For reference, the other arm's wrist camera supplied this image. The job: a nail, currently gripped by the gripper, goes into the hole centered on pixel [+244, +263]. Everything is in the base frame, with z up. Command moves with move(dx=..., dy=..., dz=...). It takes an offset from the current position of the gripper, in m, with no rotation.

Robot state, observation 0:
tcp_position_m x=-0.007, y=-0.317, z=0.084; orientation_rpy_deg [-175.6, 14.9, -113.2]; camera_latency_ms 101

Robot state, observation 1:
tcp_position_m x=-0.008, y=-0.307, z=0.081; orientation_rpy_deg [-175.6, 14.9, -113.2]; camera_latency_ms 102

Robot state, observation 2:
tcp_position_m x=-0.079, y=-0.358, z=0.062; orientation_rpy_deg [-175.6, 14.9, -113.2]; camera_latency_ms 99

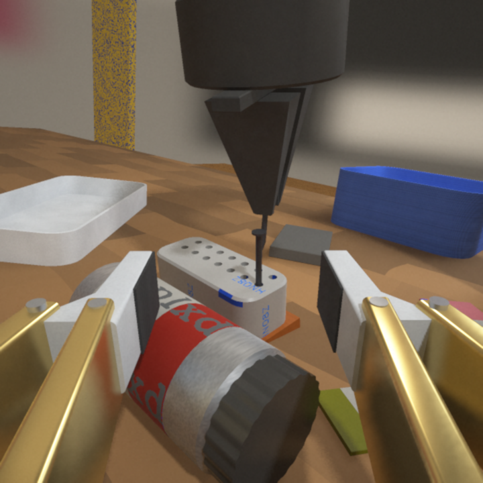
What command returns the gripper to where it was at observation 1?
move(dx=0.071, dy=0.051, dz=0.019)

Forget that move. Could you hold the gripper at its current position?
move(dx=0.000, dy=0.000, dz=0.000)
